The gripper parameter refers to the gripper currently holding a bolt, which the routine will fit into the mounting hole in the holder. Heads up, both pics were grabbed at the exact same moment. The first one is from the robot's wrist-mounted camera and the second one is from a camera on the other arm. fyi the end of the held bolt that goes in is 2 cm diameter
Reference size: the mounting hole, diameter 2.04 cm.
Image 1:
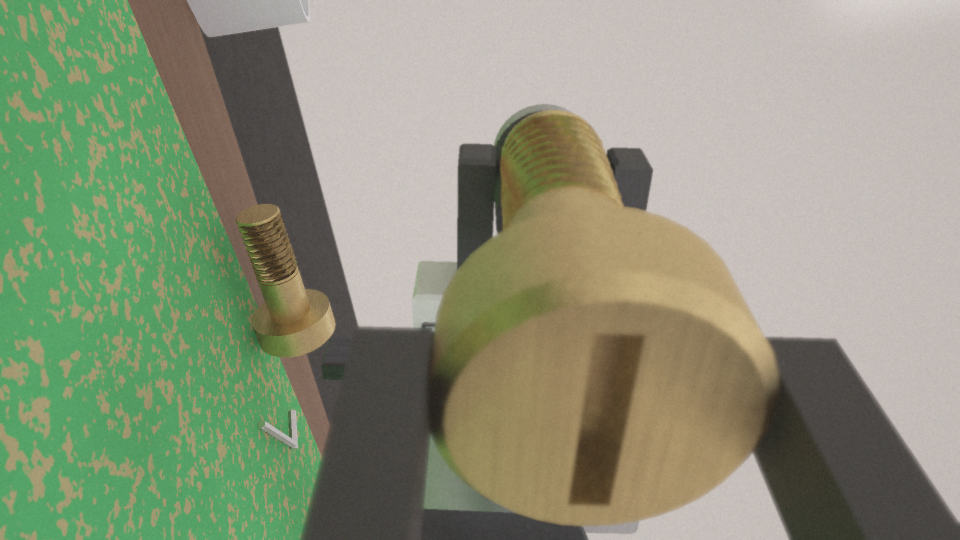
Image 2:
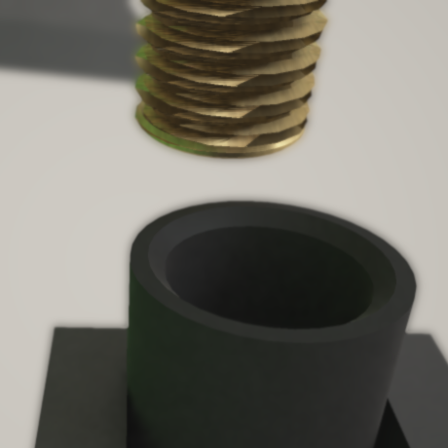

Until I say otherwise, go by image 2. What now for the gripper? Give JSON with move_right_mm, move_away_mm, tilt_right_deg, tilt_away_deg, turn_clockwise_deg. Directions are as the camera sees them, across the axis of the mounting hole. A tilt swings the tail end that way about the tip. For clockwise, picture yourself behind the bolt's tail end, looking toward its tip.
{"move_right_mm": 6.7, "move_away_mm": -15.8, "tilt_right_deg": -1, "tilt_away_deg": 6, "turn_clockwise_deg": 0}
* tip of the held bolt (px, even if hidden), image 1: (551, 156)
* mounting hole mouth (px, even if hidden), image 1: (559, 220)
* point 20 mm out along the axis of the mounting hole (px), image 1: (569, 262)
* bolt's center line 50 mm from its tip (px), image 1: (581, 315)
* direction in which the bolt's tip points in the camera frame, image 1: [0.01, -0.56, 0.83]
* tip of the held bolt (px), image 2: (219, 122)
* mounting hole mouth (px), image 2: (269, 258)
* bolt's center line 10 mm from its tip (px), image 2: (228, 33)
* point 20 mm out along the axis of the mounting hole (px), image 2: (299, 48)
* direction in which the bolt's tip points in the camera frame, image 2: [-0.02, 0.80, 0.59]
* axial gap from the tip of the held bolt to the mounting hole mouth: 8.1 mm
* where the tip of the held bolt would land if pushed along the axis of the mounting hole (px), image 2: (213, 188)
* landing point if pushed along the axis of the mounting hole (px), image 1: (547, 144)
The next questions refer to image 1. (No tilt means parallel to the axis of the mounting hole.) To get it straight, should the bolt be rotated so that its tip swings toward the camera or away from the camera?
Away from the camera
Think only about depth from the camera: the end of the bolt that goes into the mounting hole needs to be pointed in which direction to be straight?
Away from the camera
